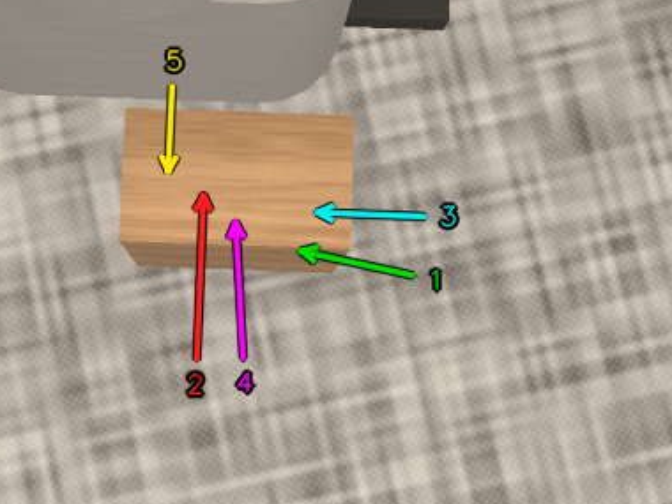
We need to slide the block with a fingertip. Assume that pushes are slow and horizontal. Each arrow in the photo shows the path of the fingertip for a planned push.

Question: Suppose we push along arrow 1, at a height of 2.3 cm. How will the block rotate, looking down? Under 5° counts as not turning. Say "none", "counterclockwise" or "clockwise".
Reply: clockwise
